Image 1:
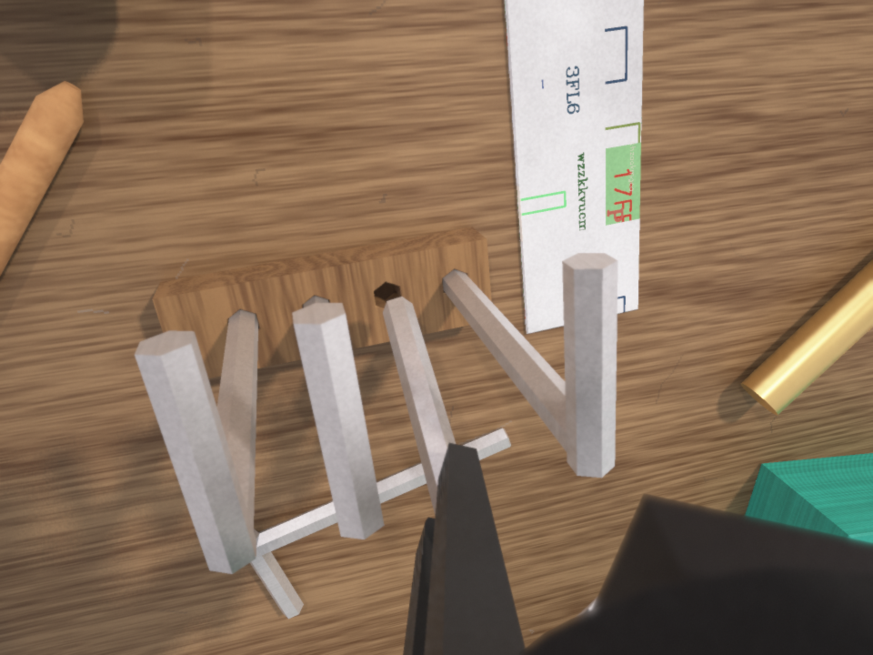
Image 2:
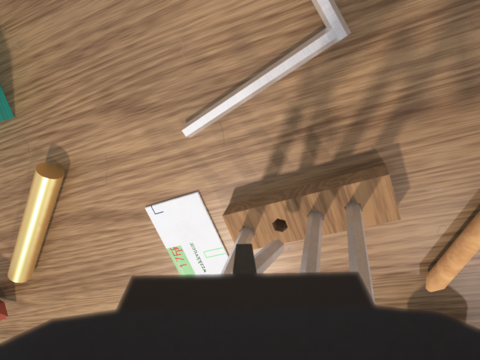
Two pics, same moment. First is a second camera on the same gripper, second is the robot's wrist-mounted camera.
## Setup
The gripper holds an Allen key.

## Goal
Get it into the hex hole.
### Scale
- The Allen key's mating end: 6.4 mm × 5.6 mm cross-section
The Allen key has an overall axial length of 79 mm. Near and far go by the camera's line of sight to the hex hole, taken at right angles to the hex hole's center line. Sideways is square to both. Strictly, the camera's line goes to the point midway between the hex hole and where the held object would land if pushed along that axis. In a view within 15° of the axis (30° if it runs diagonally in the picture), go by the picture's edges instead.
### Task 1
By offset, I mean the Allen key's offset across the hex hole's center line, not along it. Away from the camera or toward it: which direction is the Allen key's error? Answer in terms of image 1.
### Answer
Toward the camera.
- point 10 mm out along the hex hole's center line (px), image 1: [396, 312]
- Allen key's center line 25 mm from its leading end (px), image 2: [260, 261]
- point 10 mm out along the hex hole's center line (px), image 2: [276, 237]
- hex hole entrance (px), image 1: [387, 296]
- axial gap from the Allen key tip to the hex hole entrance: 13.0 mm

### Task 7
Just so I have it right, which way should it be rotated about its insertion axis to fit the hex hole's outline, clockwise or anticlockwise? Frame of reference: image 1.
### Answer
Anticlockwise

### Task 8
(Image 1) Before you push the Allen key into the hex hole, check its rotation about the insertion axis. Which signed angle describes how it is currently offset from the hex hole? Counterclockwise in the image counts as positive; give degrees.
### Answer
-21°
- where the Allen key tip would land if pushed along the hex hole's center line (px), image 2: [281, 230]
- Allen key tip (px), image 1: [397, 306]

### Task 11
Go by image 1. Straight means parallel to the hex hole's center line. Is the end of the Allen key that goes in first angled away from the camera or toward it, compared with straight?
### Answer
toward

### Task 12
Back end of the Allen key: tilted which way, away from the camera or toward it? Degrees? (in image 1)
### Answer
Away from the camera, 20°
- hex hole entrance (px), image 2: [279, 225]
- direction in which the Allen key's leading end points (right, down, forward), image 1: [-0.23, -0.70, 0.68]
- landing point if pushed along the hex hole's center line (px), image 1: [386, 286]
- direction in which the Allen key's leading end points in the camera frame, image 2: [0.33, -0.03, 0.94]
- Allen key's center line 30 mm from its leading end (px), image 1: [429, 422]
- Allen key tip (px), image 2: [277, 246]

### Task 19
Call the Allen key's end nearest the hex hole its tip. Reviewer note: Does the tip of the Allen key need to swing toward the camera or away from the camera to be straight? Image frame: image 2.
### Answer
The tip needs to swing 19° toward the camera.

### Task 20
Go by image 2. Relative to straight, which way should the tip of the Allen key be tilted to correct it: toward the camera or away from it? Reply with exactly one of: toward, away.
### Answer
toward
